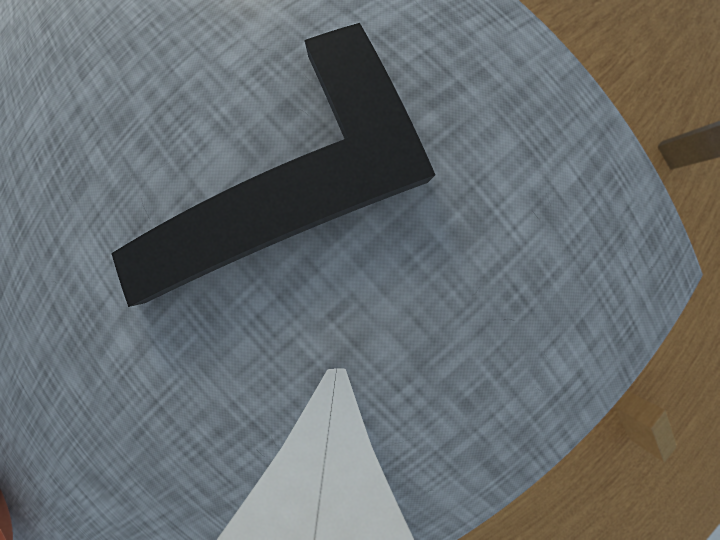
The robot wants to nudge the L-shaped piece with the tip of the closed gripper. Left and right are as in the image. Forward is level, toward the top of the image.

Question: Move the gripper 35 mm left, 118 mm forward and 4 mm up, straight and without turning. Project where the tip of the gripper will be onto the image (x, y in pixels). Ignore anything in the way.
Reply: (257, 102)

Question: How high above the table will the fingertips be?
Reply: 9 mm

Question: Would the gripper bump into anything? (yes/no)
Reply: yes
